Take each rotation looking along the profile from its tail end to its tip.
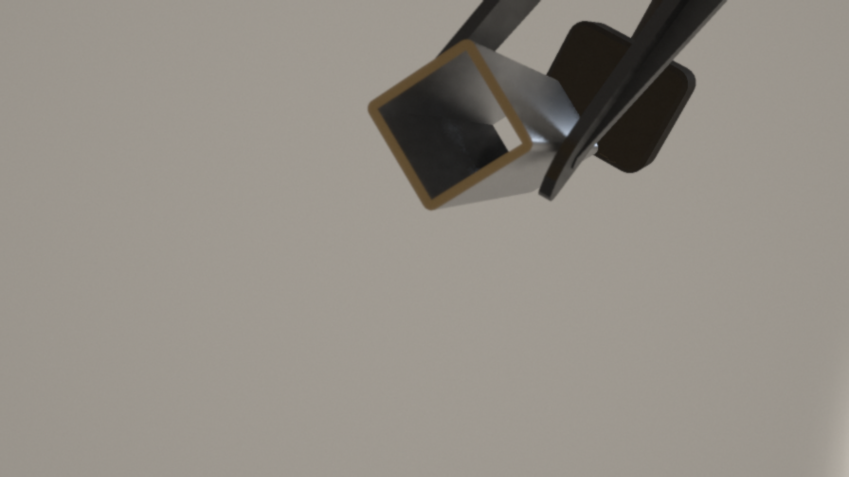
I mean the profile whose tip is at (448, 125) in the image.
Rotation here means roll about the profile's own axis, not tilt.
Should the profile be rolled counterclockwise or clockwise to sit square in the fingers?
clockwise
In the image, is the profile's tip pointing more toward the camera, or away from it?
toward
